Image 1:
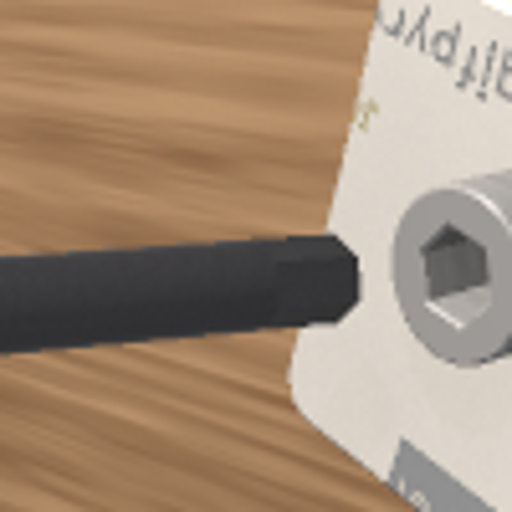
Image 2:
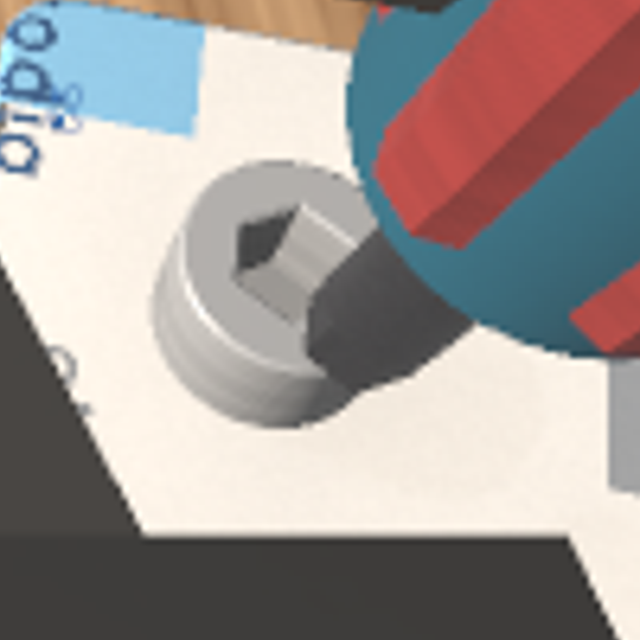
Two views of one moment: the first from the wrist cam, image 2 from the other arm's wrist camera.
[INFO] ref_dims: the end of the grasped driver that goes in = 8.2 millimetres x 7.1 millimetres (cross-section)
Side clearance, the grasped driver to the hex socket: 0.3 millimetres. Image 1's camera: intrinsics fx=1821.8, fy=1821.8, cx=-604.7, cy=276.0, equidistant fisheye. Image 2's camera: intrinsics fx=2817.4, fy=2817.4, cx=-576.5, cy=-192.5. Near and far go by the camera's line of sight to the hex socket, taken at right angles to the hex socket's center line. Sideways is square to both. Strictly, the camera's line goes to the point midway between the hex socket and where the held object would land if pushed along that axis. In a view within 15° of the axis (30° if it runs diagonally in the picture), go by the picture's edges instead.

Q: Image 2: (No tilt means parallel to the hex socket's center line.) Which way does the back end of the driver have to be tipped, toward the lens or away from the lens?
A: Away from the lens
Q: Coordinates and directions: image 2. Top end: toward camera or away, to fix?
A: away
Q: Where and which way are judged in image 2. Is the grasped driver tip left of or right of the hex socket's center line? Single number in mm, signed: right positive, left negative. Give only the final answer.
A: 6.0
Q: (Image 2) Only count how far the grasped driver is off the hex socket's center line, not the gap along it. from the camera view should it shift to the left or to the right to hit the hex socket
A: to the left
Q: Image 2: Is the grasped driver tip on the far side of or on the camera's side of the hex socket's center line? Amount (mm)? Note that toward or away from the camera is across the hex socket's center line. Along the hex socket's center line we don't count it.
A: 6.2 mm to the camera's side
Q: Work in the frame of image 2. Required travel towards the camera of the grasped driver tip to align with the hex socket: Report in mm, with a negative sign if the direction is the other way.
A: -6.2
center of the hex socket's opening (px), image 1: [454, 276]
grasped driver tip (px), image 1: [340, 278]
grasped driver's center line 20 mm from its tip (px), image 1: [162, 293]
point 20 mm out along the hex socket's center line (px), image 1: [311, 317]
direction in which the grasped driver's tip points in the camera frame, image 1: [0.99, -0.06, 0.13]
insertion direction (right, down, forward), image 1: [0.94, -0.17, 0.29]
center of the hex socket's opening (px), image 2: [296, 262]
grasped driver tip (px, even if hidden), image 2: [358, 337]
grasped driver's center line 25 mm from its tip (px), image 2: [450, 252]
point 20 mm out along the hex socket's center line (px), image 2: [366, 137]
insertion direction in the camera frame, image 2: [0.03, 0.55, 0.84]
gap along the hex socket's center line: 6.8 mm
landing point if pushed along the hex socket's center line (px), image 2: [334, 374]
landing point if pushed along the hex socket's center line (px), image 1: [386, 265]
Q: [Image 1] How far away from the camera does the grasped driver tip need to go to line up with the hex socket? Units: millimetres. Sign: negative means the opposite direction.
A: -8.2
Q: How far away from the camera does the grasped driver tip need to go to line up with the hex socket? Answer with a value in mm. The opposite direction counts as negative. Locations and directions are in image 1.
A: -8.2
